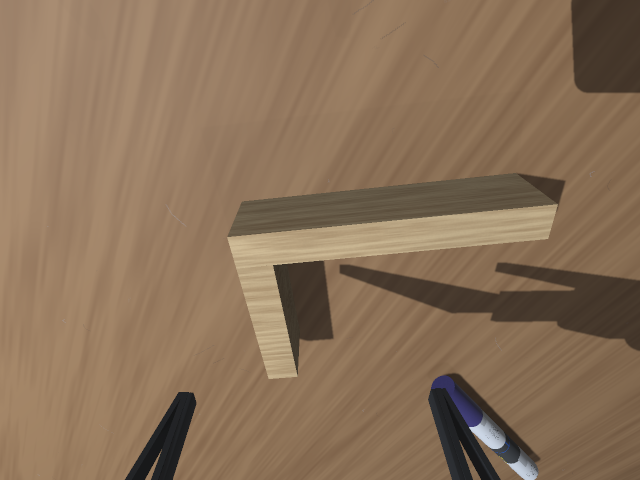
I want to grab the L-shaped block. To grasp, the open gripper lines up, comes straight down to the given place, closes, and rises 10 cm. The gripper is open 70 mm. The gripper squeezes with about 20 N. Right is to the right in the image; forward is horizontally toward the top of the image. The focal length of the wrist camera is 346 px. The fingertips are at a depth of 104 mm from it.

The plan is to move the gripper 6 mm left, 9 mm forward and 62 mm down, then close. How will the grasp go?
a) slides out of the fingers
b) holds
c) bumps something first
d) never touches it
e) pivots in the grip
b

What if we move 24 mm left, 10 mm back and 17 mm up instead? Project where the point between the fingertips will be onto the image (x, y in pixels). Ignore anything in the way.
(224, 477)

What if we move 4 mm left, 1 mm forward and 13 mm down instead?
(300, 358)
